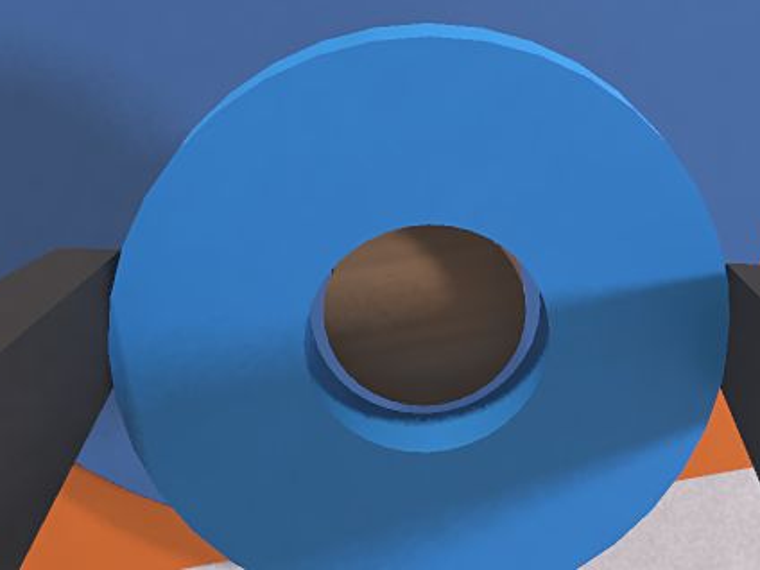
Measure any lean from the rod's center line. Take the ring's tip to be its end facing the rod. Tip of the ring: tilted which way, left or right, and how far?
2° to the left

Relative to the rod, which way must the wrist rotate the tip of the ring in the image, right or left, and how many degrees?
Right, 2 degrees

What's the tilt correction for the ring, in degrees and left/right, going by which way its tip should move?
2° right

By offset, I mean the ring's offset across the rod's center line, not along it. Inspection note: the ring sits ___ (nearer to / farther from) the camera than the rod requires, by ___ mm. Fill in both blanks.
Nearer to, 1.1 mm
